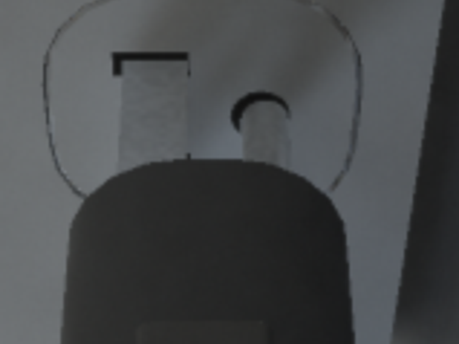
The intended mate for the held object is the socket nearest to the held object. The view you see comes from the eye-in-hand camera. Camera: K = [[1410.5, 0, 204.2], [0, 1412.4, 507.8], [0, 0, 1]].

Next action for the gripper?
It's lined up and straight, so slide it straight in.
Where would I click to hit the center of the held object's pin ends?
[207, 116]
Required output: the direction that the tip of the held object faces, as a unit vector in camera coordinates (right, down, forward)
[0.00, -0.81, 0.58]
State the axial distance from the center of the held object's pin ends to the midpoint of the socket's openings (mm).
0.1 mm
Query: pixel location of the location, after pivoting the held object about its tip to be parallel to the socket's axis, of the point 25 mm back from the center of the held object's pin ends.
[207, 293]
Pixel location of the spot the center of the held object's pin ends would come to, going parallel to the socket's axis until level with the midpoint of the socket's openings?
[207, 115]
